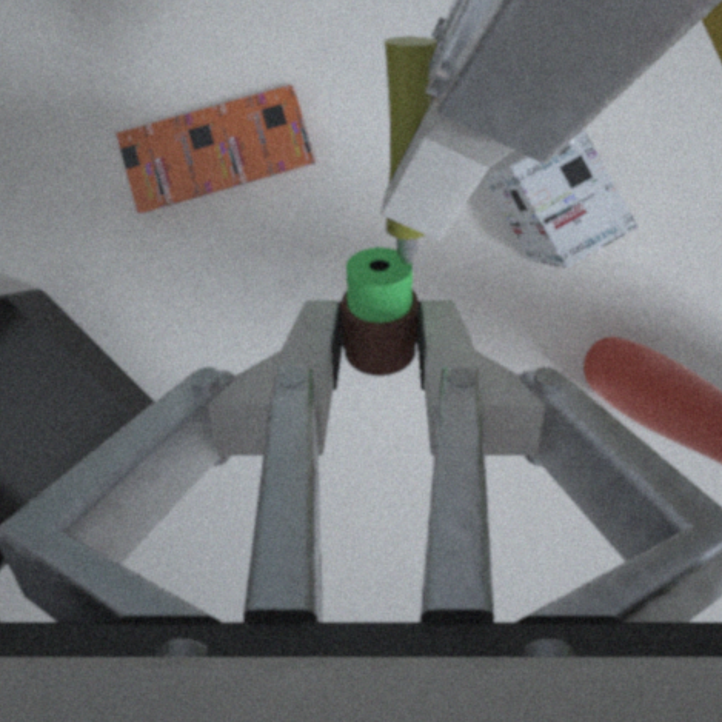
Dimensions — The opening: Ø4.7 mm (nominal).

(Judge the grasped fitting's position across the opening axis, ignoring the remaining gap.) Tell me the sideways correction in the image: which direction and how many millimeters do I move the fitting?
Left, 6 mm
